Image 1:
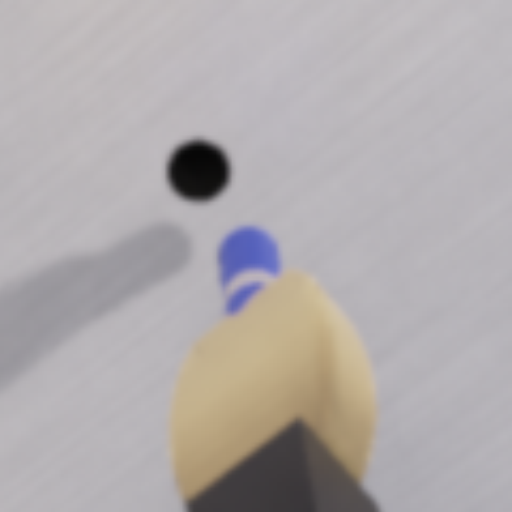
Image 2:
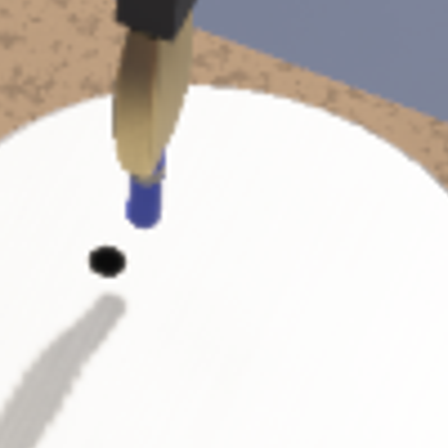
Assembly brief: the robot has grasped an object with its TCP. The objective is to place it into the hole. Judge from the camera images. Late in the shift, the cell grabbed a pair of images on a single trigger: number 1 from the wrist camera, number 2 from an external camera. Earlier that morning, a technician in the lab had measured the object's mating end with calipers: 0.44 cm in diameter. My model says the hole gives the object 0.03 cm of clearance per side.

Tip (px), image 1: (248, 255)
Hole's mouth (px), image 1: (198, 171)
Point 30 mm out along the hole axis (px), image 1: (217, 349)
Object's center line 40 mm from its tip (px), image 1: (283, 510)
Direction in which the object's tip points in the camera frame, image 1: [-0.09, -0.57, 0.81]
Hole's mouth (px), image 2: (107, 261)
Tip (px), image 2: (143, 216)
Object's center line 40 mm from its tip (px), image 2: (158, 3)
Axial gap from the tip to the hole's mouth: 10.5 mm
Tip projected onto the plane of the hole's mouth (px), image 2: (137, 265)
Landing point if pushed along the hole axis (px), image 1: (240, 198)

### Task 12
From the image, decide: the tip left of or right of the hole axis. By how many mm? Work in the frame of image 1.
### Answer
Right, 2.9 mm

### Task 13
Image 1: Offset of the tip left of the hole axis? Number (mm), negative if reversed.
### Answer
-2.9

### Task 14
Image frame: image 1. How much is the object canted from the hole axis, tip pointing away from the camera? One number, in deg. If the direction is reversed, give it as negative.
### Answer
+3

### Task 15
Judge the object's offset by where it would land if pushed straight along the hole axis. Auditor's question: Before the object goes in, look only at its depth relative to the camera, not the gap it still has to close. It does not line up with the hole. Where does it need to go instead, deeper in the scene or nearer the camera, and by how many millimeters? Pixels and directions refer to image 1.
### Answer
Nearer the camera, 2.5 mm

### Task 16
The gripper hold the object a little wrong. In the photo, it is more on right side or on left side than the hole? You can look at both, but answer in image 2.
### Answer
Right side
